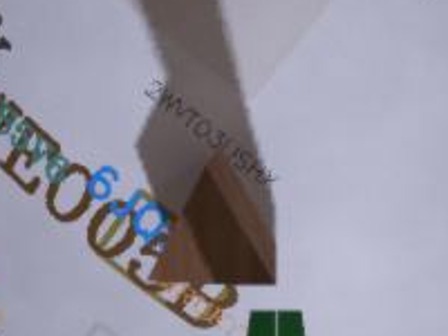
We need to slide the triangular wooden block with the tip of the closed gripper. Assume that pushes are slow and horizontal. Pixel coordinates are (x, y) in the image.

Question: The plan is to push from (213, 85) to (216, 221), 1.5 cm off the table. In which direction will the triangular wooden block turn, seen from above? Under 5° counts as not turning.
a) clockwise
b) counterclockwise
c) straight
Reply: c
